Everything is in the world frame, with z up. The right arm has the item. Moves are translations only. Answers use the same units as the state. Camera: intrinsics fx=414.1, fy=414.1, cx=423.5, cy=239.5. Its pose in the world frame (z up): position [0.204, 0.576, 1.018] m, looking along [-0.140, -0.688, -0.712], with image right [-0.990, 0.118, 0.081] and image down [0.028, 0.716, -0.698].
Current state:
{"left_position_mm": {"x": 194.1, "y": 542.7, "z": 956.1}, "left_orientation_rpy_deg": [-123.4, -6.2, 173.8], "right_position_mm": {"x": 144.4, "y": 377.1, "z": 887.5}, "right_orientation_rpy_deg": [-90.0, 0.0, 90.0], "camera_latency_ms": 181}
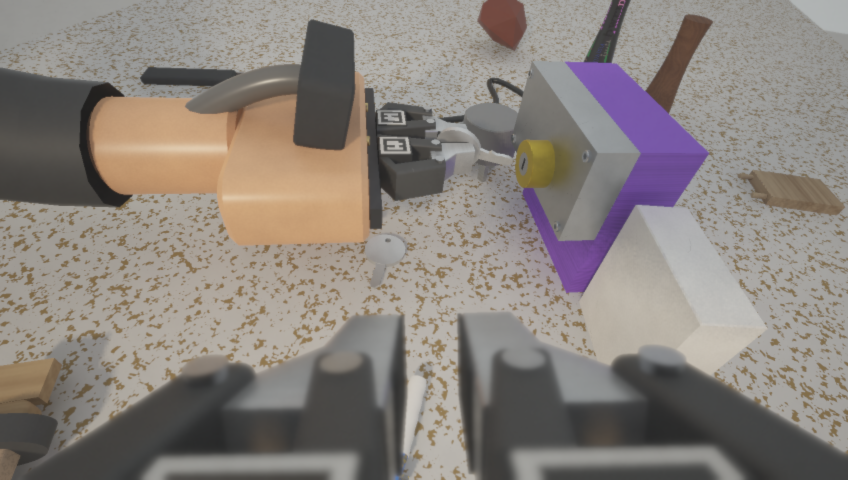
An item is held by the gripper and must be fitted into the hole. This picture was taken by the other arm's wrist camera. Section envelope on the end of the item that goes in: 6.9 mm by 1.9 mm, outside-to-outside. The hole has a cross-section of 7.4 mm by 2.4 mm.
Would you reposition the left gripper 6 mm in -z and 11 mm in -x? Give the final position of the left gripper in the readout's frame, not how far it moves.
{"x": 183.1, "y": 542.7, "z": 950.1}
